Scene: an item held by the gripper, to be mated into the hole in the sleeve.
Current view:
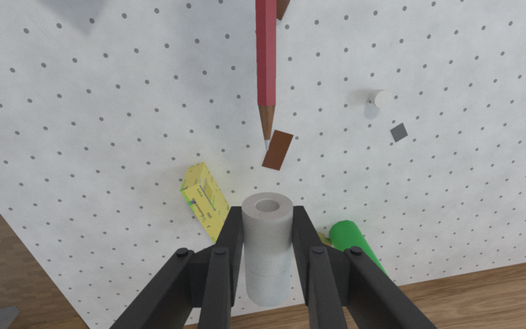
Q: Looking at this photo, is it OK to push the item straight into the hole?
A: Yes. It's lined up and straight, so push it straight in.
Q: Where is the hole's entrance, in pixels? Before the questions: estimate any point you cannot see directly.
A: (267, 204)
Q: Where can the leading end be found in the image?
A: (267, 150)
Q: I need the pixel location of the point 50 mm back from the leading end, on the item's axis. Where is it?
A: (266, 40)
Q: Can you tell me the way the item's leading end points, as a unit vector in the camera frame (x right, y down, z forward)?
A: [0.01, 0.93, 0.36]
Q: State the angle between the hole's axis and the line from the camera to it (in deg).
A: 58°
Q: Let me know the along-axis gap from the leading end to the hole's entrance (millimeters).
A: 32 mm
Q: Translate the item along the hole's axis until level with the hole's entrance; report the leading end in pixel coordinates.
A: (267, 204)
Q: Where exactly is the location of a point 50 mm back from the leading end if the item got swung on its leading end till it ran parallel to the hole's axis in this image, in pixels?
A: (266, 40)
